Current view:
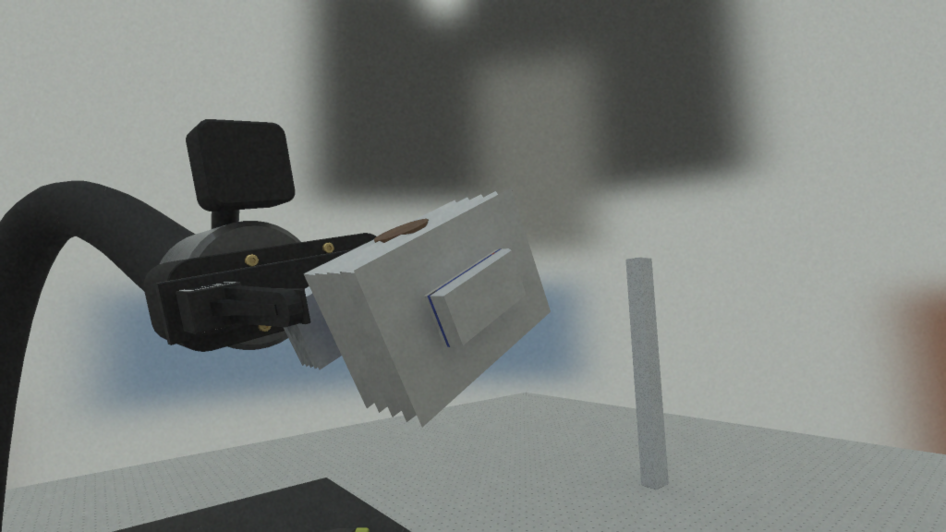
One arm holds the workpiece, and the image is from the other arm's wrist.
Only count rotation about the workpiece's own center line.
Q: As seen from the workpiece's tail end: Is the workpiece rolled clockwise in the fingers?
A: yes
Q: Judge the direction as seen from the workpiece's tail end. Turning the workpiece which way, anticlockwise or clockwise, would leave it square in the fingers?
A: anticlockwise
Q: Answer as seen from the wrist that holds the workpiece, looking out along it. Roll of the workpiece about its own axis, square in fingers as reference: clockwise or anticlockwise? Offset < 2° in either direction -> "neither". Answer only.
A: clockwise
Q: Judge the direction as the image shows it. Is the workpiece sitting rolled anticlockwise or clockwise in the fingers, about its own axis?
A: anticlockwise
